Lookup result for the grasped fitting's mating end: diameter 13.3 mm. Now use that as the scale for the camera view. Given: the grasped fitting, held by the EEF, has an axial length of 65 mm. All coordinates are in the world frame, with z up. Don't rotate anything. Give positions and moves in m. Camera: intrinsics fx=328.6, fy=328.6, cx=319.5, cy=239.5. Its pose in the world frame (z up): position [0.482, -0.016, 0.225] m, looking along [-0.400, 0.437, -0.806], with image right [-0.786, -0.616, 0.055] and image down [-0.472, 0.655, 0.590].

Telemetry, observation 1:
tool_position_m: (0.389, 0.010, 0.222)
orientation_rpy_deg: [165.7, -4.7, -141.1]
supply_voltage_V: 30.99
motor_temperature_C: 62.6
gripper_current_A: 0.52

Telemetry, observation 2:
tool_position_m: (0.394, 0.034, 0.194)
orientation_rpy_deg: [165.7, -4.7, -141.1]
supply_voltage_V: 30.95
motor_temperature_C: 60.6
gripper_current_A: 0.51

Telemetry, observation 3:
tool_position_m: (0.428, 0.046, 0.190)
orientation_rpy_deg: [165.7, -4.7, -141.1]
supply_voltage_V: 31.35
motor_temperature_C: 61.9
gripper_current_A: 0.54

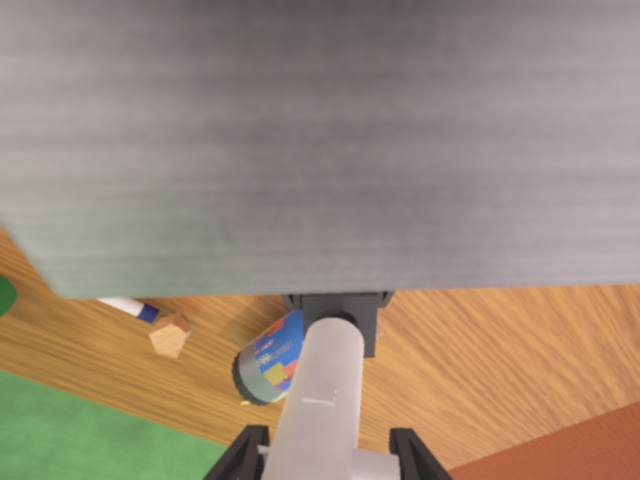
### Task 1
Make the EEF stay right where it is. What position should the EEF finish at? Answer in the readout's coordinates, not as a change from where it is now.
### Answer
(0.428, 0.046, 0.190)
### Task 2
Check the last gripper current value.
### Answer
0.54 A
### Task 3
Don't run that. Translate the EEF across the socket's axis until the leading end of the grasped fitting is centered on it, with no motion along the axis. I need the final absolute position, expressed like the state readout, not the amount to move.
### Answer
(0.427, 0.048, 0.191)
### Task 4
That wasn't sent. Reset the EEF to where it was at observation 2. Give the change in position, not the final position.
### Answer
(-0.034, -0.012, 0.004)
